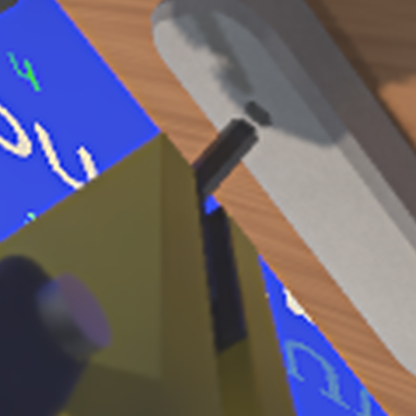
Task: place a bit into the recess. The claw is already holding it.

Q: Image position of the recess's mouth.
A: [257, 114]
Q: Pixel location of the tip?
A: [246, 128]
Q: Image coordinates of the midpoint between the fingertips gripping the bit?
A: [126, 248]
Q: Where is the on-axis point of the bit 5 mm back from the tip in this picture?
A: [220, 158]
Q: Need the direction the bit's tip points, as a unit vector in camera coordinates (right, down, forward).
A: [0.63, -0.66, 0.41]
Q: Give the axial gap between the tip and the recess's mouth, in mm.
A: 2 mm
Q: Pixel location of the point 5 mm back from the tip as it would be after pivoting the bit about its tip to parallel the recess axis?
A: [220, 158]
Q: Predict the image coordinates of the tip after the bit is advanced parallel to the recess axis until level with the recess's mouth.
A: [258, 115]
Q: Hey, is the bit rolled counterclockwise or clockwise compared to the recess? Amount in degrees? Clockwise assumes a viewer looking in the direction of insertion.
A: Can't tell exactly from this view: probably between 36 degrees clockwise and 12 degrees counterclockwise. A closer look or another angle would help.
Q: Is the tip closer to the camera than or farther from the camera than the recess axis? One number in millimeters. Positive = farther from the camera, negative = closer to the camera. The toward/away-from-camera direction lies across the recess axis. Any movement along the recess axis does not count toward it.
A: 0
